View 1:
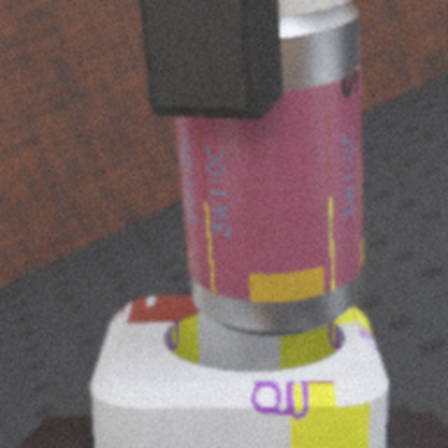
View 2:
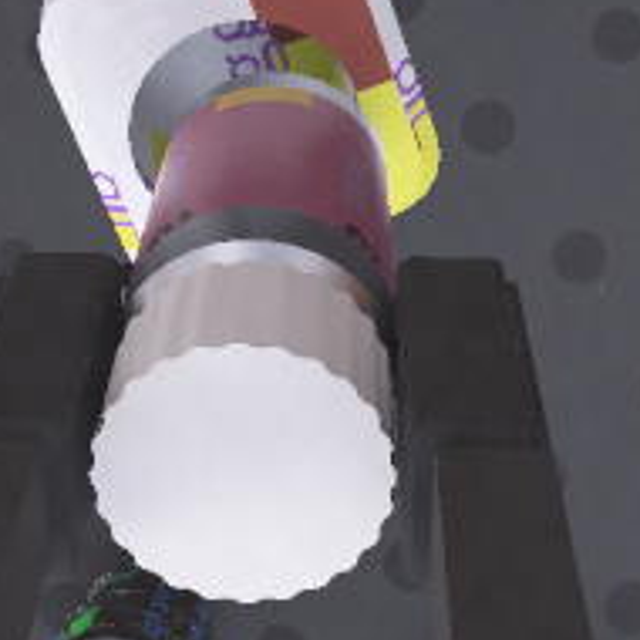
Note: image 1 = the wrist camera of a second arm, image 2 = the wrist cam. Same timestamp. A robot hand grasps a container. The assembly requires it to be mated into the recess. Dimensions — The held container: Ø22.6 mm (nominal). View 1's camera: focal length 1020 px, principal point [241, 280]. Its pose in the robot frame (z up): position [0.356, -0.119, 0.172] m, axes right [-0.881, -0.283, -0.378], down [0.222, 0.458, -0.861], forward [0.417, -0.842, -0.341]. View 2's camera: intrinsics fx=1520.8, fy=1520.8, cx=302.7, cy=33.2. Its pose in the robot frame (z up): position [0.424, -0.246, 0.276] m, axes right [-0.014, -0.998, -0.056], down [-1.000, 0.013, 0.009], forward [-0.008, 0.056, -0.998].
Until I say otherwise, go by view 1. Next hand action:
Tilt the container's tail end 3 deg right and 8 deg away from the camera, pivoting on its leading end. Shift the container 3.2 mm left and 1.9 mm towards the camera. Then guide it straight in.
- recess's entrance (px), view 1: [254, 335]
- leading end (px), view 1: [278, 302]
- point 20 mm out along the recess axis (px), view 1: [253, 189]
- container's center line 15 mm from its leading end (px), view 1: [272, 198]
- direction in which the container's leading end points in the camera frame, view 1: [0.07, 0.89, 0.44]
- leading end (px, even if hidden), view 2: [276, 167]
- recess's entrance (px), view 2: [245, 130]
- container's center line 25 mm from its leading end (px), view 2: [263, 287]
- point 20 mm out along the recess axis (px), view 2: [263, 217]
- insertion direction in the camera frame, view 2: [-0.12, -0.34, 0.93]
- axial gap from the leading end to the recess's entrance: 4.1 mm
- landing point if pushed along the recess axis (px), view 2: [272, 151]
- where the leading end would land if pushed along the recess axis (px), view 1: [278, 330]
